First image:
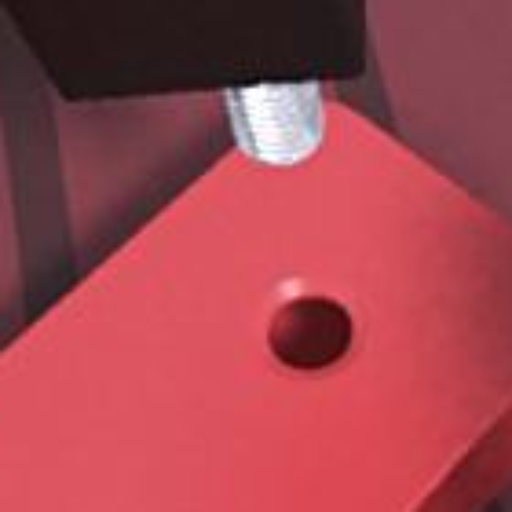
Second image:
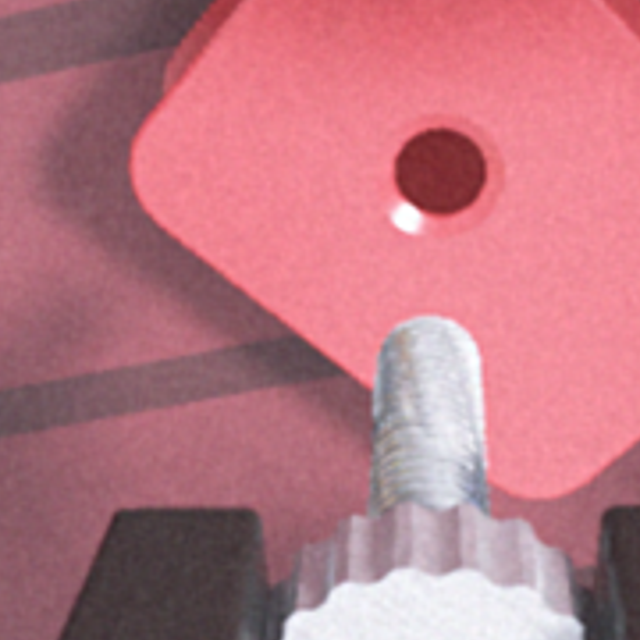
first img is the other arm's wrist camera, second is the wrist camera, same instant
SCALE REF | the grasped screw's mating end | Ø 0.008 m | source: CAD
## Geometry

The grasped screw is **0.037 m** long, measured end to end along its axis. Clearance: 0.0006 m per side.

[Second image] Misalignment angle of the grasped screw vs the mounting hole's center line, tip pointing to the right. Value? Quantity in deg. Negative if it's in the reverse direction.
0

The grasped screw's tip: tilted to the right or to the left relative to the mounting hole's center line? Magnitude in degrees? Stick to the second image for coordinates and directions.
0°
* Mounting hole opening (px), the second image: (440, 177)
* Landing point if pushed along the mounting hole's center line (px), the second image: (426, 177)
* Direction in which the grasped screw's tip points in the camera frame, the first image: [-0.04, 0.51, 0.86]
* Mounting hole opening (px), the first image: (309, 327)

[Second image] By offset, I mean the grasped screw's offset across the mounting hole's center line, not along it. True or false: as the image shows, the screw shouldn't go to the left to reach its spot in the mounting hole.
True

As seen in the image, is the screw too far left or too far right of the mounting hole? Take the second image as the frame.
Too far left
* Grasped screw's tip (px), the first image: (279, 129)
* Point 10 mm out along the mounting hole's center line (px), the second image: (441, 220)
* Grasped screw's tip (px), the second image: (427, 360)
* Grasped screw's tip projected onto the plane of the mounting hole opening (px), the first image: (309, 316)
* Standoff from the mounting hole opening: 35 mm

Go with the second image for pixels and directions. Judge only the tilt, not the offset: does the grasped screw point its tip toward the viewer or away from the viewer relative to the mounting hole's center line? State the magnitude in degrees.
0°
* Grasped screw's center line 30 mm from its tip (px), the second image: (430, 618)
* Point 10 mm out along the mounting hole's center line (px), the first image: (302, 282)
